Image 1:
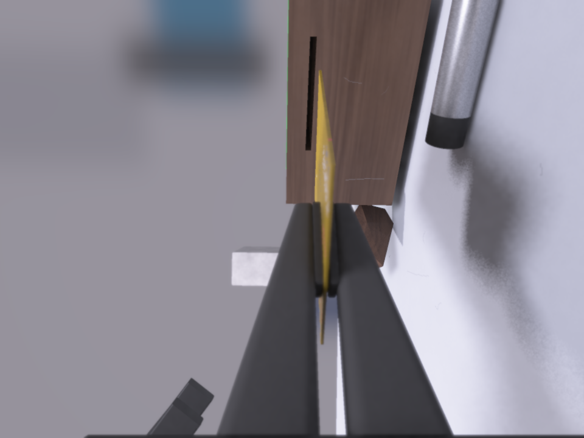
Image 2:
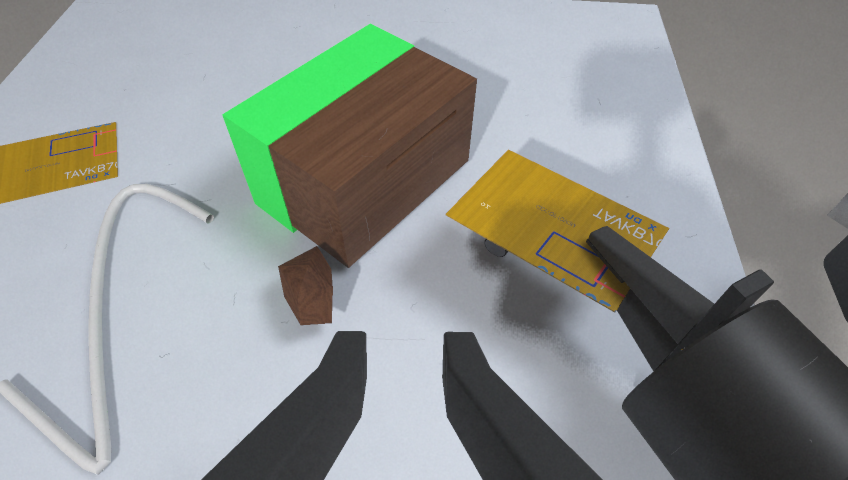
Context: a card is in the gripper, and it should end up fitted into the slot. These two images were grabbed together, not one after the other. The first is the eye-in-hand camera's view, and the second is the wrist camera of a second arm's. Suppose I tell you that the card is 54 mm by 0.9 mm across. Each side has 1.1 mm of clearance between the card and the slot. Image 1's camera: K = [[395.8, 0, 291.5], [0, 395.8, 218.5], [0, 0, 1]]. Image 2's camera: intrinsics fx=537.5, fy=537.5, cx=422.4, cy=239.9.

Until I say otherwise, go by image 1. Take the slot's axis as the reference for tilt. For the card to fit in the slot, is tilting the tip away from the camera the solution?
No
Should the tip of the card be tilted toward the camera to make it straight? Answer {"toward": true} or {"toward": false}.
{"toward": true}
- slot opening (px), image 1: (310, 98)
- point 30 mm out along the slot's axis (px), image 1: (313, 119)
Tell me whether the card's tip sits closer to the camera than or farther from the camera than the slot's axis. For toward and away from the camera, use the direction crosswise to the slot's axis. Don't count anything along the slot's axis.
farther
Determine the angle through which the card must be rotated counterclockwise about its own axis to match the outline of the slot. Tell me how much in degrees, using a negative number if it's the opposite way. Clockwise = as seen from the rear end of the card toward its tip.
-1
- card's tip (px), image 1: (317, 137)
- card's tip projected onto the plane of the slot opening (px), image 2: (417, 145)
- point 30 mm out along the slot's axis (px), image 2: (469, 165)
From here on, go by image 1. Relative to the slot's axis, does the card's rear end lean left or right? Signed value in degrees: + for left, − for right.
1
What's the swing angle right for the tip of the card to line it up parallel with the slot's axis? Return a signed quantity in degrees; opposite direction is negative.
-1
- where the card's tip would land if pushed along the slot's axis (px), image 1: (313, 106)
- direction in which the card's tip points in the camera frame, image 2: [-0.79, -0.48, 0.39]
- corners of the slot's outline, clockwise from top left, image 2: (386, 165), (456, 109), (456, 113), (386, 170)
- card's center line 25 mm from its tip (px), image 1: (319, 161)
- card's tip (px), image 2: (478, 180)
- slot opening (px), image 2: (423, 138)
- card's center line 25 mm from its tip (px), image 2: (521, 203)
